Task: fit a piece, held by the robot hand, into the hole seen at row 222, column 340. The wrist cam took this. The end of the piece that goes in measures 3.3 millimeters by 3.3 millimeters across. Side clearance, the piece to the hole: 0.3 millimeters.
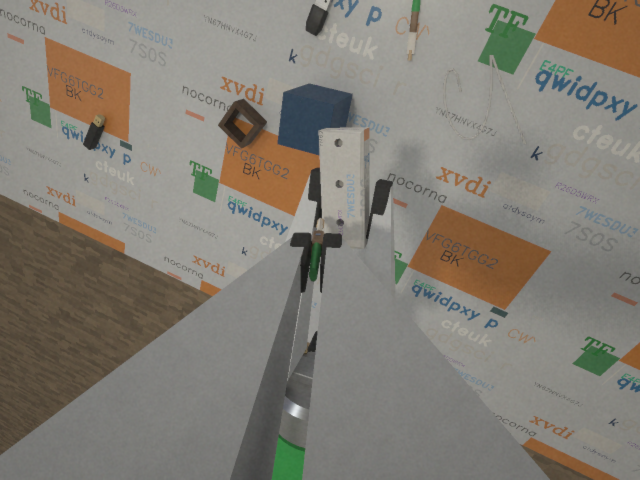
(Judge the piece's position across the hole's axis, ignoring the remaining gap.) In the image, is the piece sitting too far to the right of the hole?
No

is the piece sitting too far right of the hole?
no

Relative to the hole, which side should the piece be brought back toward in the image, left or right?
Right

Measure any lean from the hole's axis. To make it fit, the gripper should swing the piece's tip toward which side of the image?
Right

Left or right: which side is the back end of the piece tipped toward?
Right

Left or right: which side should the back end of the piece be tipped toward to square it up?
Left

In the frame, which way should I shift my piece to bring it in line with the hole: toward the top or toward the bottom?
bottom

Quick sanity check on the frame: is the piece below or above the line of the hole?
Above
